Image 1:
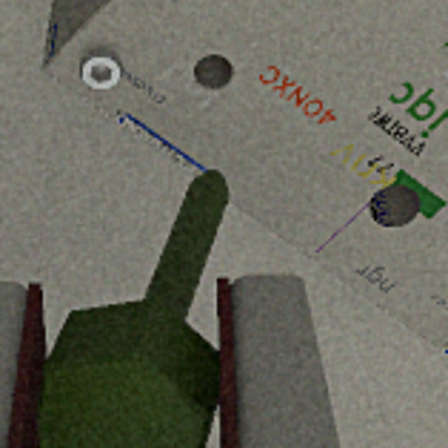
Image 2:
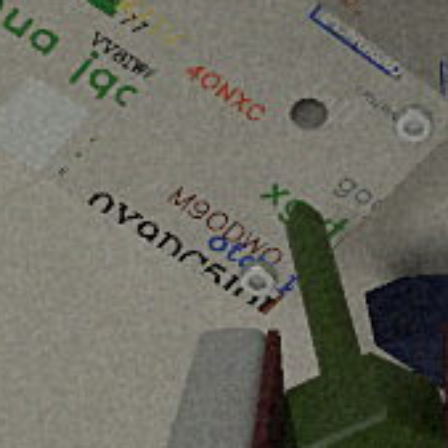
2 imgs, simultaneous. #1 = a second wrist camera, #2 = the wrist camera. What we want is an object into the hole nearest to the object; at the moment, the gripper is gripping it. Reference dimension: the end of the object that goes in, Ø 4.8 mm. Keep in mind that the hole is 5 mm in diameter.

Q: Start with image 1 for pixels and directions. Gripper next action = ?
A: Swing the object's rear end 13 deg to the right and 3 deg further from the camera, pivoting on its tip. Move the object 0.0005 m nearer to the camera. Then slide it straight in.
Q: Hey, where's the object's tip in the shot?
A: (214, 178)
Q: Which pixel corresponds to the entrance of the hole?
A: (213, 72)
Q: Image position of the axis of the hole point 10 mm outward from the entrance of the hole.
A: (215, 116)
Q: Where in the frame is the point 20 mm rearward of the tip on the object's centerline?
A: (173, 285)
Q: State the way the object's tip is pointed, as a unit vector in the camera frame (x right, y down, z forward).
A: [0.20, -0.36, 0.91]
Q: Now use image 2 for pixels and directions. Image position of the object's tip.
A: (300, 210)
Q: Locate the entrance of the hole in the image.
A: (309, 114)
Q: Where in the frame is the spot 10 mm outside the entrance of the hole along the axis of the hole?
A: (304, 157)
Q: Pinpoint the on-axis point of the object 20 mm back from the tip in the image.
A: (331, 326)
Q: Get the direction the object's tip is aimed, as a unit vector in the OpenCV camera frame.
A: [-0.26, -0.48, 0.84]
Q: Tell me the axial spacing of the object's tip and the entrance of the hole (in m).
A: 0.0219 m
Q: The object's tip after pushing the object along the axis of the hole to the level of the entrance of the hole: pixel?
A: (312, 111)
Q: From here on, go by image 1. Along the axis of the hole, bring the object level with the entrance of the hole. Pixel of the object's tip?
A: (210, 76)
